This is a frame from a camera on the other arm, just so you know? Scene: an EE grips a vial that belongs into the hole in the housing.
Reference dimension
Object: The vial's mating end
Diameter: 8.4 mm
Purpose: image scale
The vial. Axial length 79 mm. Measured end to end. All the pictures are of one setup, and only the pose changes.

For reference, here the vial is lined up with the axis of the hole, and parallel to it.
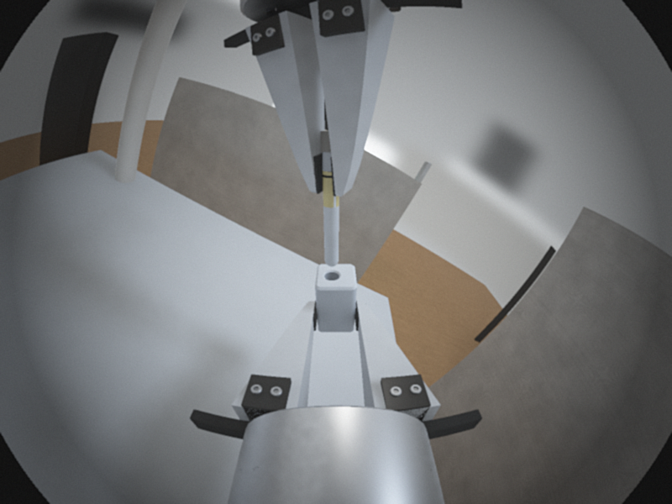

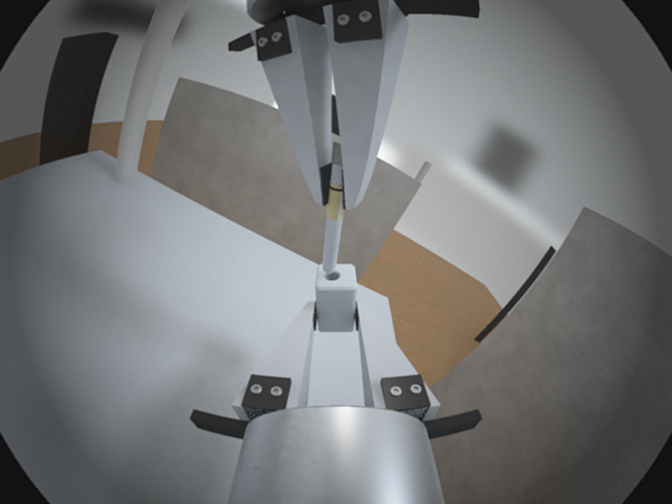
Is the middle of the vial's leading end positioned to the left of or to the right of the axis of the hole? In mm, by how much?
Left, 2 mm
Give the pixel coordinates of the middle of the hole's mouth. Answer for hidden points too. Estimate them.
(331, 275)
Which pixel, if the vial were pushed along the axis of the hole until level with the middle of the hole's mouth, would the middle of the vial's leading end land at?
(328, 275)

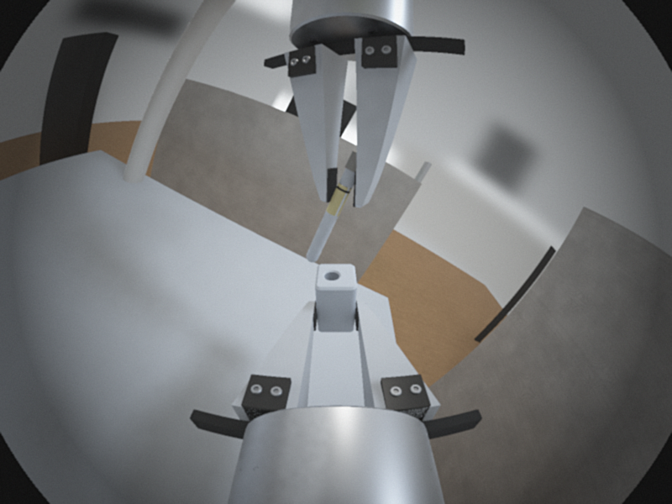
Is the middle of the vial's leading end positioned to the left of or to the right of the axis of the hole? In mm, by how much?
Left, 14 mm
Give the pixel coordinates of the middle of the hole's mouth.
(331, 275)
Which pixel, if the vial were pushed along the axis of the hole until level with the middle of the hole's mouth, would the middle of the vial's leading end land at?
(310, 261)

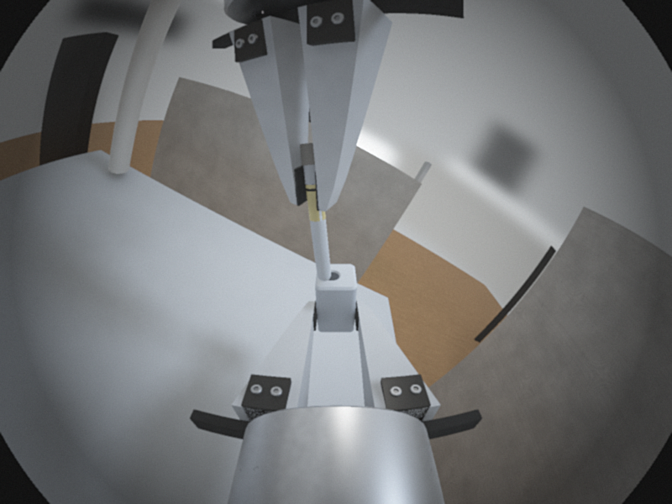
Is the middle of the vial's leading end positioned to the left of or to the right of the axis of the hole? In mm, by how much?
Left, 4 mm
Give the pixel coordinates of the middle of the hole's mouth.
(331, 275)
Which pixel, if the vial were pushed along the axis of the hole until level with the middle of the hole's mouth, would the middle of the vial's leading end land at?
(324, 282)

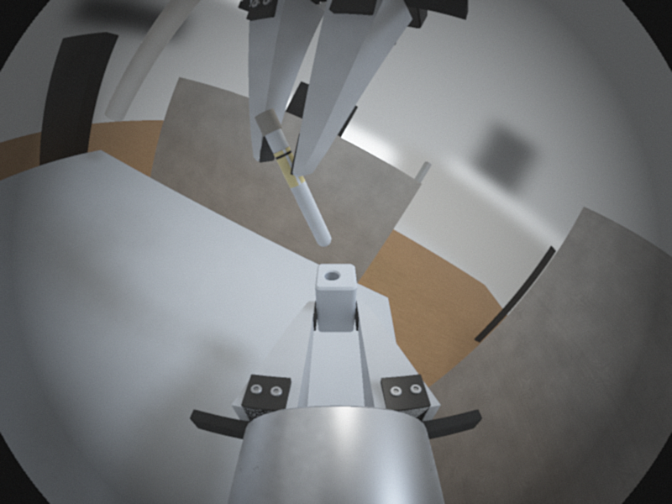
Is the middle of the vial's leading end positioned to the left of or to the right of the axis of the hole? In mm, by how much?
Left, 3 mm
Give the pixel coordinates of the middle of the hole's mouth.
(331, 275)
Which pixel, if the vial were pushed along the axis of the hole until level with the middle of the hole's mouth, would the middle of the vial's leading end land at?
(327, 278)

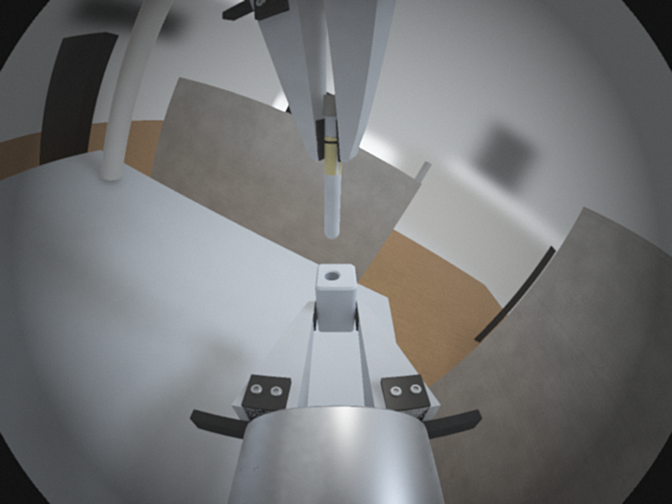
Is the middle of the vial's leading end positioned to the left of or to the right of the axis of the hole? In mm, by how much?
0 mm
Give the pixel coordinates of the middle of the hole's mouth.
(331, 275)
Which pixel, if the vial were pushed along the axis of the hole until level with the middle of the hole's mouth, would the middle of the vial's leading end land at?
(332, 273)

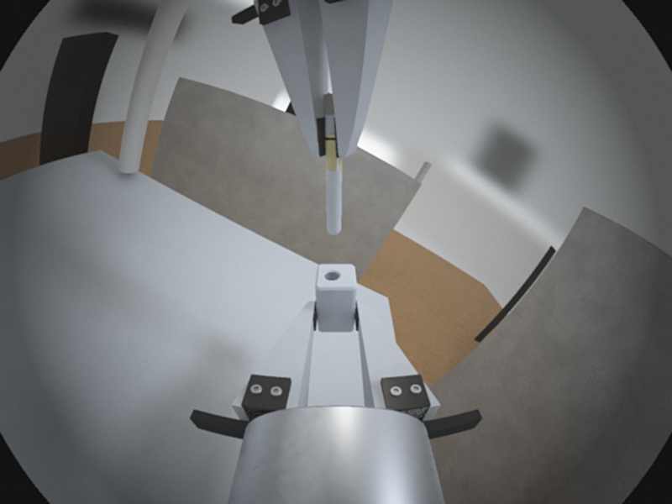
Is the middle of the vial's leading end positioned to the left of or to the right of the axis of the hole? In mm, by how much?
Right, 1 mm
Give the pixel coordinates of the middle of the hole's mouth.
(331, 275)
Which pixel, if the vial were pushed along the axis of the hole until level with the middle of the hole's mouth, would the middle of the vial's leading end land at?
(334, 270)

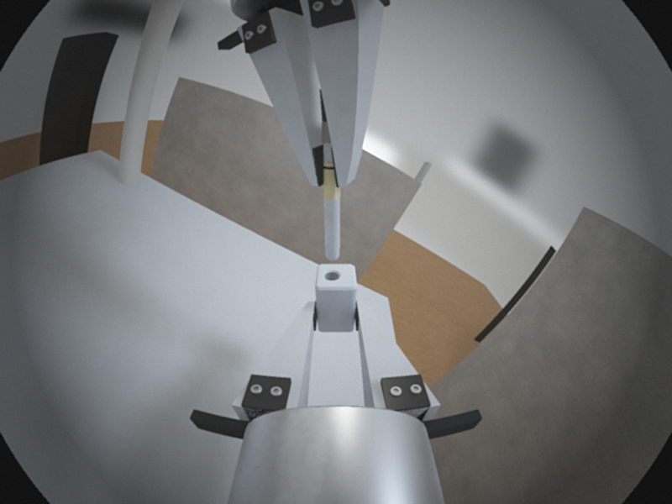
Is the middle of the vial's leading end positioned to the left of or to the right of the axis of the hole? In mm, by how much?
Right, 1 mm
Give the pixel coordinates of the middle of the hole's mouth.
(331, 275)
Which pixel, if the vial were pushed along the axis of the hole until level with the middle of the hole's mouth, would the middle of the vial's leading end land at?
(332, 275)
